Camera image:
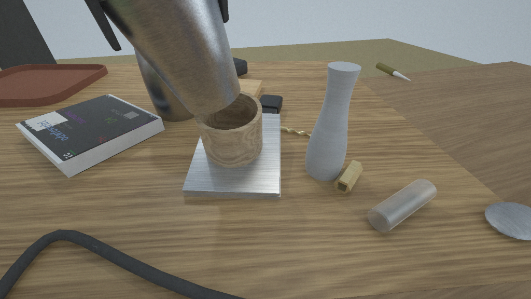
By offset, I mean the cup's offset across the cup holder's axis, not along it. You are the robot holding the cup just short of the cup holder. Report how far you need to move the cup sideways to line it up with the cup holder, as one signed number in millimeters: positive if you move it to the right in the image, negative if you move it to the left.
+8.4 mm
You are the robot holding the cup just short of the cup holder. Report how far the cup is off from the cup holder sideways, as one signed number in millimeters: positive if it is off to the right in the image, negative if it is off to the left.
-8.4 mm
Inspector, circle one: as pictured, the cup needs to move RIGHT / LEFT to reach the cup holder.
Right
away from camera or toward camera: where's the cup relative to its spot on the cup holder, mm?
away from camera, 7.1 mm
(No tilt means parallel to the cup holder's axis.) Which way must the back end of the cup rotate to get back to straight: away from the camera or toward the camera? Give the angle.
Toward the camera, 6.1°
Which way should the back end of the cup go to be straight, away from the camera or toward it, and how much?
Toward the camera, 6.1 degrees.
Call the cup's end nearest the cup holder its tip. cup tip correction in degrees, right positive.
-14.6
